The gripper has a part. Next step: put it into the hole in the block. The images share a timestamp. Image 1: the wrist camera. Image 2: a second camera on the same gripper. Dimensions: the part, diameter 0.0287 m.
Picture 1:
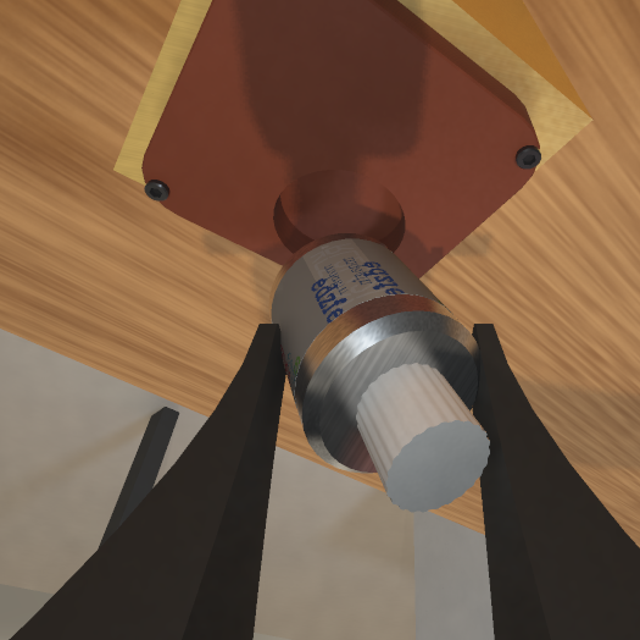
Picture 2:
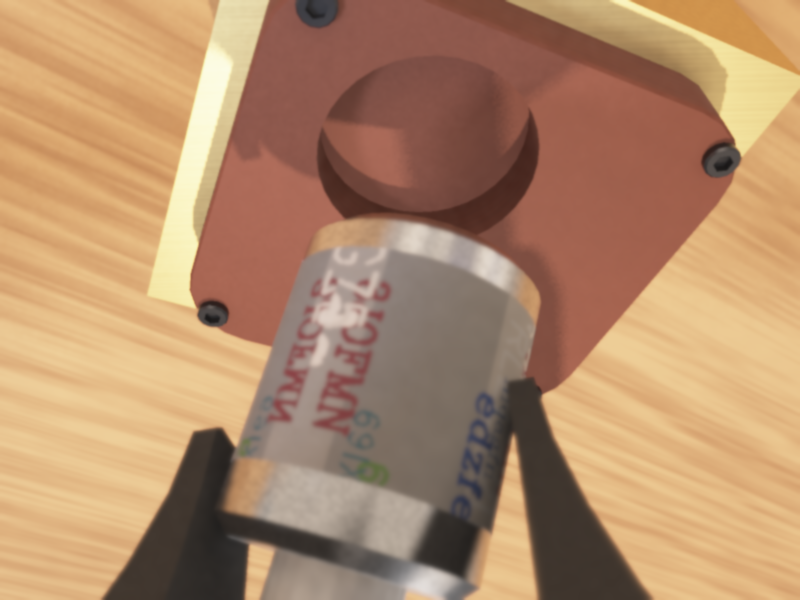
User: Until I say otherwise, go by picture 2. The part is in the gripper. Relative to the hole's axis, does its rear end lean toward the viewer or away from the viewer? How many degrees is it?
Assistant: away, 23°

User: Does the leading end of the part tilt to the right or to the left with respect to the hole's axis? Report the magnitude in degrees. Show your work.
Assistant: Leading end at (425, 267)
30 mm back along its center line: (356, 513)
If it were straight, that would be at (443, 480)
The difference has a component of 97.7 px to the left
At about 10.02 px/mm, that's 97.7 / 10.02 = 9.8 mm
Its rear end leans asin(9.8 / 30) = 19° that way, so its leading end points to the right
=> right, 19°

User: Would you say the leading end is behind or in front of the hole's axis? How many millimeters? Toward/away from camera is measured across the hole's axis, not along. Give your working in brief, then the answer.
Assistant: Picture 2: leading end at (425, 267), hole at (427, 161)
Picture 1: leading end at (337, 294), hole at (339, 225)
Let g be the gap along the axis, d the offset away from picture 2's camera, and s the offset to the right in picture 2
s ≈ -1.7 mm
In picture 2 it looks 12.7 mm out along the axis: 0.54 g + 0.84 d + 0.01 s = 12.7
In picture 1 it looks 14.3 mm out along the axis: 0.65 g - 0.76 d + 0.03 s = 14.3
Solving: g = 22.7 mm, d = 0.5 mm
=> behind, 0.5 mm

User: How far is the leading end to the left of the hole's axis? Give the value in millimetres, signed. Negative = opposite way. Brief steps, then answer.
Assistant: Leading end at (425, 267), hole at (427, 161)
Gap along the axis ≈ 22.7 mm
Pushed straight in, it lands at (416, 165)
Its miss has a component of 11.5 px to the left
Scale that way ≈ 6.95 px/mm
Offset = 11.5 / 6.95 = 1.7 mm
=> 1.7

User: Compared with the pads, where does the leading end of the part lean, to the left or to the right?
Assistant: right
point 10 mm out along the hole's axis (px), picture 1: (335, 253)
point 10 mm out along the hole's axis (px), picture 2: (432, 202)
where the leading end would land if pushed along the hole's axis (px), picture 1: (346, 224)
